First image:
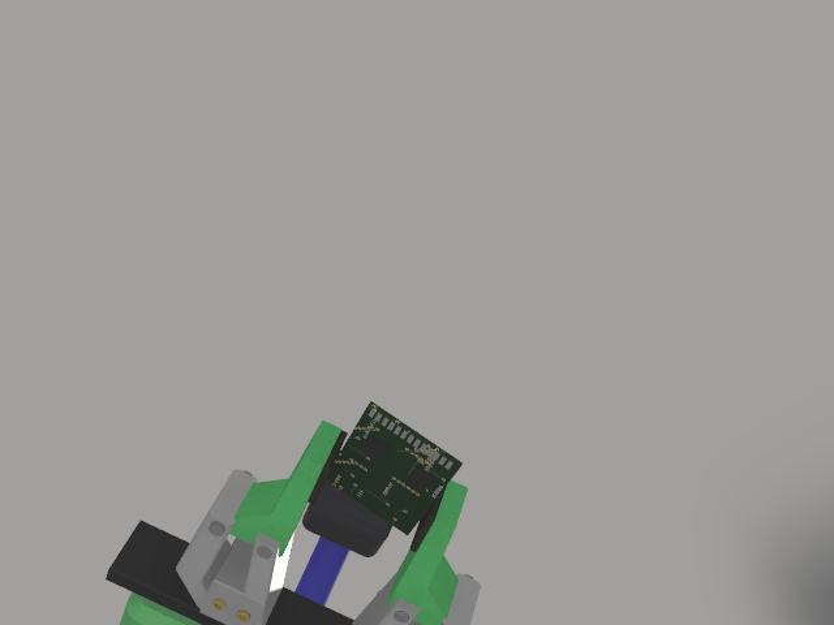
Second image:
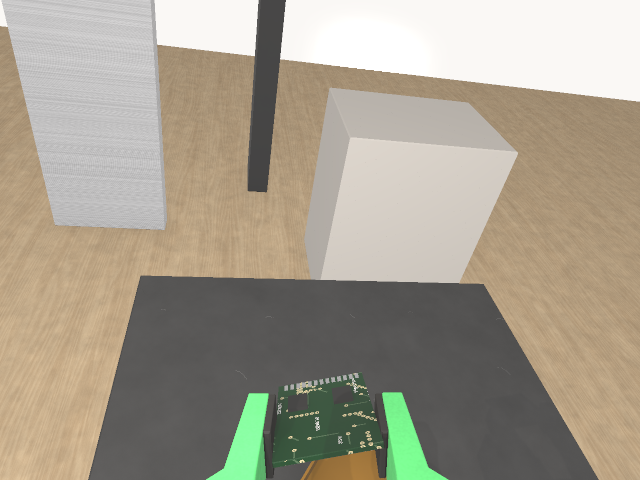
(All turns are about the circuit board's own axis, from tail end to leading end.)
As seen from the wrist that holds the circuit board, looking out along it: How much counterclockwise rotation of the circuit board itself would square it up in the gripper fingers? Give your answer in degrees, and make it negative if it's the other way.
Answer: -8.8

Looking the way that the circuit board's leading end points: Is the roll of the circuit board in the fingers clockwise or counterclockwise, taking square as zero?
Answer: Counterclockwise

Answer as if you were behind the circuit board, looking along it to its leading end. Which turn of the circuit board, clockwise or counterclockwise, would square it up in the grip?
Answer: Clockwise
